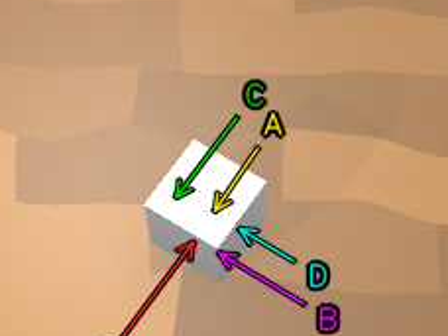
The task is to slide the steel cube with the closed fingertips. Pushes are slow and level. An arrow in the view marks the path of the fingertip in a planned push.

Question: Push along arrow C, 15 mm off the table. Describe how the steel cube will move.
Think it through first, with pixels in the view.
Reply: The push goes from (237, 117) to (176, 197).
In the view, it goes mostly down.
The center of mass is at (207, 212).
The push's line passes left of the center of mass.
Pushing down, left of the center of mass, turns it counterclockwise.
Answer: It slides, and turns counterclockwise by about 45° (seen from above).
